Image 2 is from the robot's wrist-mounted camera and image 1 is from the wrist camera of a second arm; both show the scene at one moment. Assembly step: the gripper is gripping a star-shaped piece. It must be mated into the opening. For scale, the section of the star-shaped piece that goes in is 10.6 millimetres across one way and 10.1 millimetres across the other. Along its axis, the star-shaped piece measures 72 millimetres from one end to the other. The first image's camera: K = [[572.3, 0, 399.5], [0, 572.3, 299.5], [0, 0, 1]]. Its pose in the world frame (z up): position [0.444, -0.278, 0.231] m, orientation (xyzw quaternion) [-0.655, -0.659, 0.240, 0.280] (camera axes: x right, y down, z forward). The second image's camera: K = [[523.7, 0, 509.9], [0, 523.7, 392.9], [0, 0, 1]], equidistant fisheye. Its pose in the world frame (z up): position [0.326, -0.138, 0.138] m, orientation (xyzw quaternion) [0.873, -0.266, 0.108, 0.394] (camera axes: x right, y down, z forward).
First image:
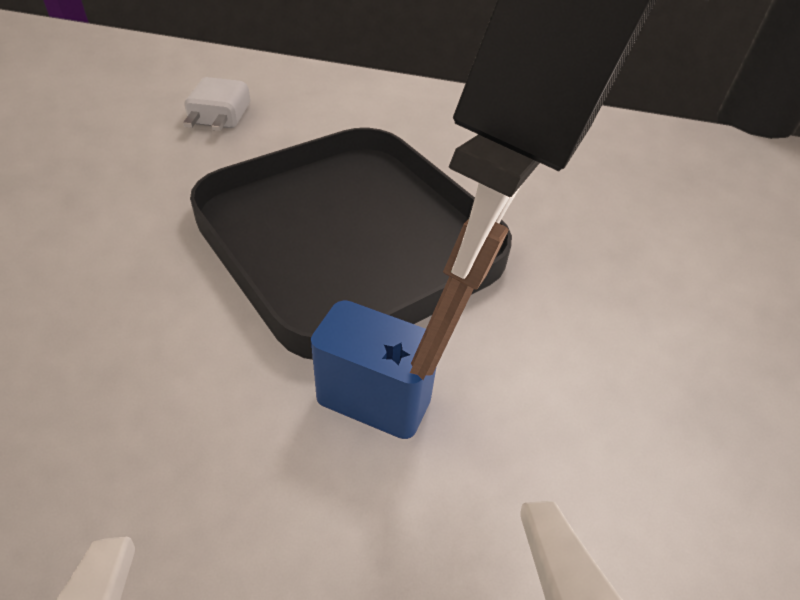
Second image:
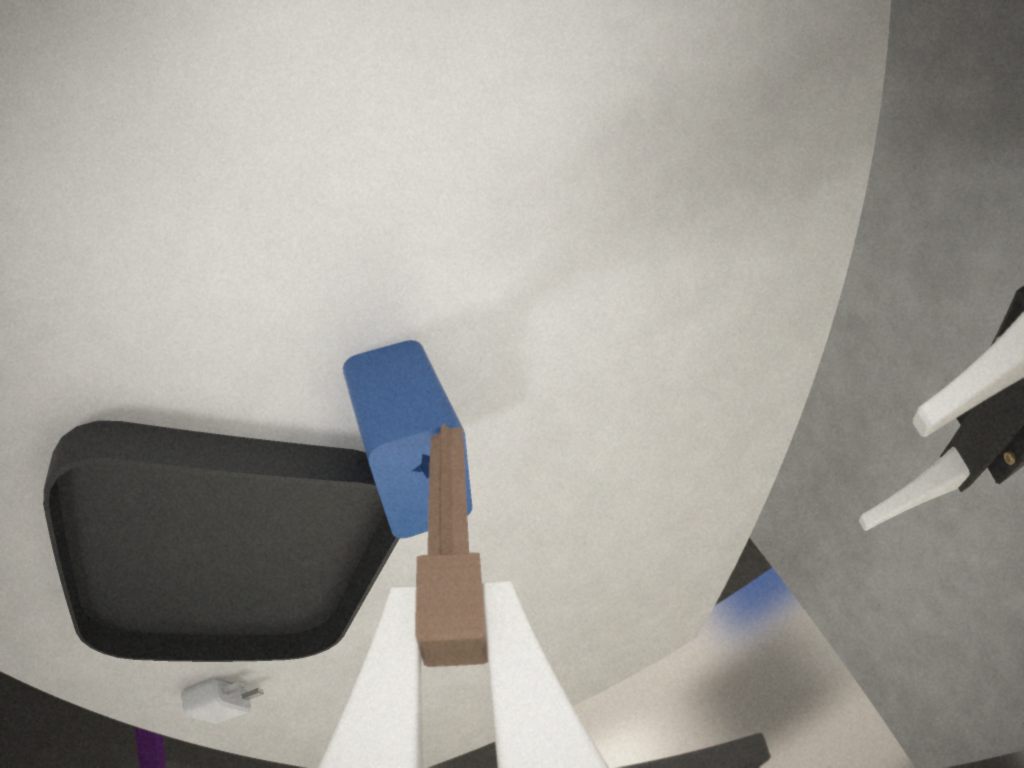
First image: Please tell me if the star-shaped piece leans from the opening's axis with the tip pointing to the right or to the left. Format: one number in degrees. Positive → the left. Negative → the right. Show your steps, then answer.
Tip at (420, 371)
30 mm back along its center line: (445, 316)
If it were straight, that would be at (426, 325)
The difference has a component of 18.6 px to the right
At about 2.55 px/mm, that's 18.6 / 2.55 = 7.3 mm
Its back end leans asin(7.3 / 30) = 14° that way, so its tip points to the left
So: 14
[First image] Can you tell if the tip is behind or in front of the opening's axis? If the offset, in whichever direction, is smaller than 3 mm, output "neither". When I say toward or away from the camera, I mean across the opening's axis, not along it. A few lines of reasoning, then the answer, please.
The first image: tip at (420, 371), opening at (395, 353)
The second image: tip at (448, 436), opening at (431, 465)
Let g be the gap along the axis, d the offset away from the first image's camera, and s the offset to the right in the first image
s ≈ 11.6 mm
In the first image it looks -6.8 mm out along the axis: 0.62 g + 0.79 d - 0.03 s = -6.8
In the second image it looks 8.3 mm across the axis (right is positive): -0.98 d - 0.18 s = 8.3
Solving: g = 3.1 mm, d = -10.6 mm
So: In front
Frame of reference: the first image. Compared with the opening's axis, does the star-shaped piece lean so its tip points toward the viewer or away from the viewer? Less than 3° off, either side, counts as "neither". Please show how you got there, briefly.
Tip at (420, 371)
30 mm back along its center line: (445, 316)
If it were straight, that would be at (426, 325)
The difference has a component of 13.7 px away from the viewer
At about 1.91 px/mm, that's 13.7 / 1.91 = 7.2 mm
Its back end leans asin(7.2 / 30) = 14° that way, so its tip points toward the viewer
So: Toward
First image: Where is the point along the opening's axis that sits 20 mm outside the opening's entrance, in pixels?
(397, 323)
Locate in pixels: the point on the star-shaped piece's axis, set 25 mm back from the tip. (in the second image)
(449, 494)
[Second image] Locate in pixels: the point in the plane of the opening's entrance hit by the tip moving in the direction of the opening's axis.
(445, 429)
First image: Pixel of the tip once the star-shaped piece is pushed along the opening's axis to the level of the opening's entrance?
(419, 375)
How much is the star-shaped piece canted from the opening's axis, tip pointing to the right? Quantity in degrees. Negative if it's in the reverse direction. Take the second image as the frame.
16
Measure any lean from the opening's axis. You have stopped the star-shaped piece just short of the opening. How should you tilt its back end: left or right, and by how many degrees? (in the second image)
Right, 16°
